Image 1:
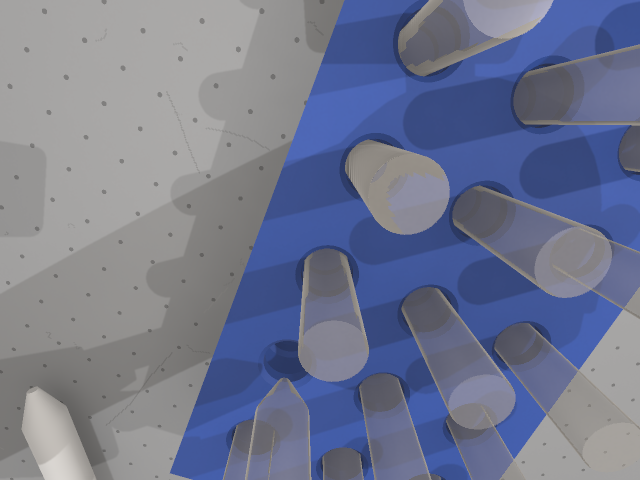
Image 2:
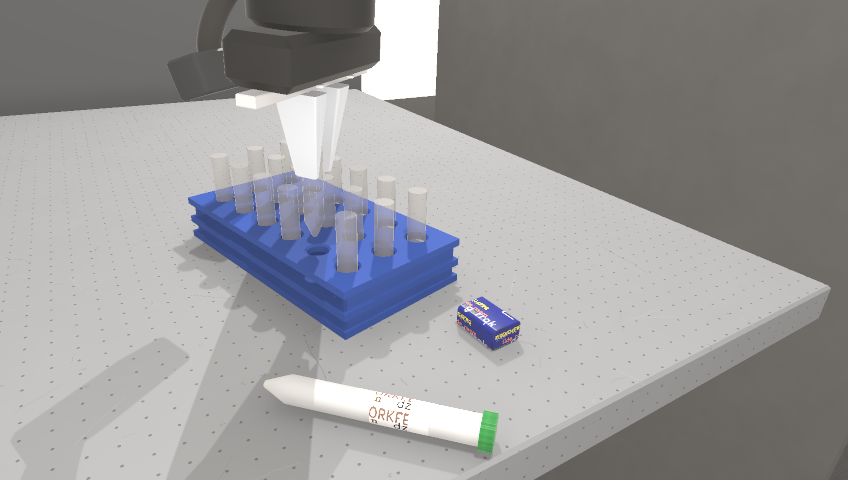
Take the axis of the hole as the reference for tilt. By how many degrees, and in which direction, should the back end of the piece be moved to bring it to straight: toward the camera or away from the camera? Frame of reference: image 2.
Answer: 2°, toward the camera
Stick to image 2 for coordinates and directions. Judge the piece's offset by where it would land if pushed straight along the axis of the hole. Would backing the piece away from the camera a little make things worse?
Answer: Yes
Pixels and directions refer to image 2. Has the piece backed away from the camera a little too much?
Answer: Yes
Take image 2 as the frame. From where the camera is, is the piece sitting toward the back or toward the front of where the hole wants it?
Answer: back
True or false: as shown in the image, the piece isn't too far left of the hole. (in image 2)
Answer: False
